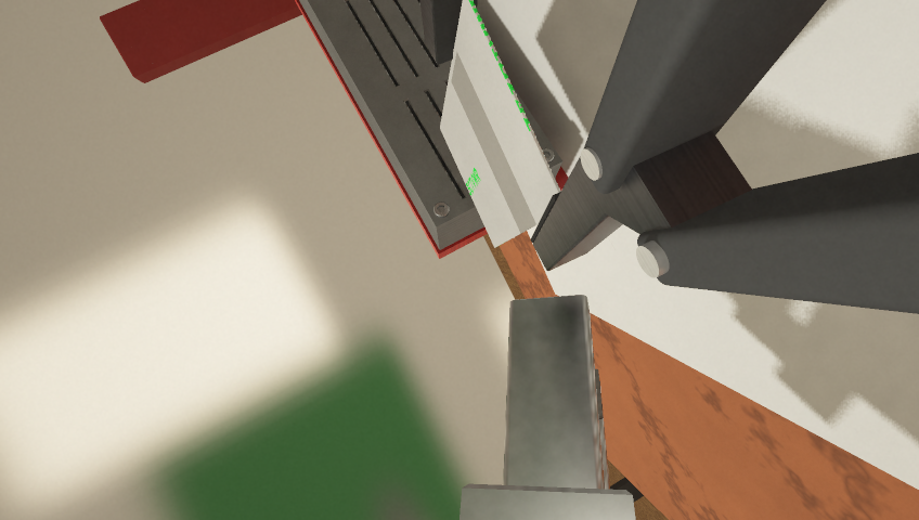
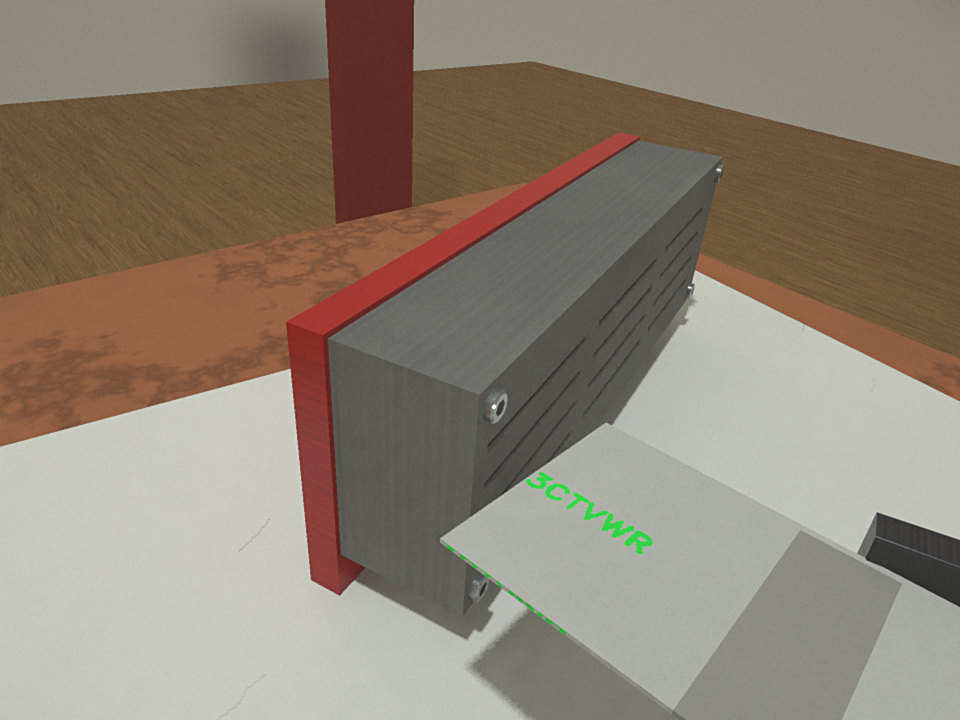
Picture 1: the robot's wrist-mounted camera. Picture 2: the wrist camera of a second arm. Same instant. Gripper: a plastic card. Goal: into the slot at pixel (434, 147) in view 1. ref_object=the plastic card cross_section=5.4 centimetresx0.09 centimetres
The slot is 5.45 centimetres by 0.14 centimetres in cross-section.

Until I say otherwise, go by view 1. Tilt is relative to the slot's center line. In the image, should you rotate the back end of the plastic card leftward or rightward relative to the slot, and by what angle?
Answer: Leftward, 6°

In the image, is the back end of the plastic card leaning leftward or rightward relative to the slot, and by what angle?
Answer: Rightward, 6°

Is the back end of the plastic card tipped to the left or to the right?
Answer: right

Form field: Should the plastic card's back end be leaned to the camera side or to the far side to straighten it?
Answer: The back end should be leaned 11° to the far side.

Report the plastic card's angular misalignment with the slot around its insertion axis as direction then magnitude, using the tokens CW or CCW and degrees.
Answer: CW 4

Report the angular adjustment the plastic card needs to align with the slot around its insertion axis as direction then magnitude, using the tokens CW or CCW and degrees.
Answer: CCW 4

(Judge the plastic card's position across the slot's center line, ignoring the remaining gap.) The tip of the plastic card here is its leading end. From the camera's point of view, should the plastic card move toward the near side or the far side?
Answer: Toward the far side.

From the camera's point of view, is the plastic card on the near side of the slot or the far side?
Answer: The near side.

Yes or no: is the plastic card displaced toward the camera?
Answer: Yes

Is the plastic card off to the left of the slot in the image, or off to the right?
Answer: It's off to the right.

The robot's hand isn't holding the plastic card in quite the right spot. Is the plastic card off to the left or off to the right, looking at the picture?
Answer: It's off to the right.
